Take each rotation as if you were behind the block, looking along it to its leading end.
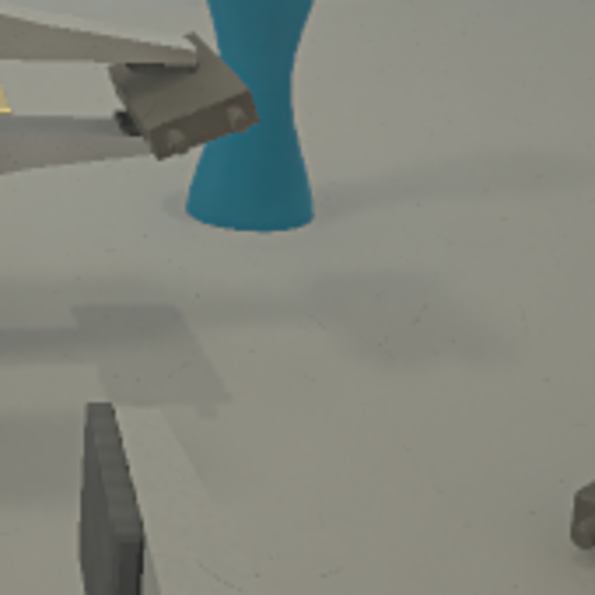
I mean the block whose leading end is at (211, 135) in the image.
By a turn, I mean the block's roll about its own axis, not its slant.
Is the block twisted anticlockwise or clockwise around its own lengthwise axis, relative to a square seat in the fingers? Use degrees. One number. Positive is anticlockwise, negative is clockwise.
-24
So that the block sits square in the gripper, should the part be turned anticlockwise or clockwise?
anticlockwise
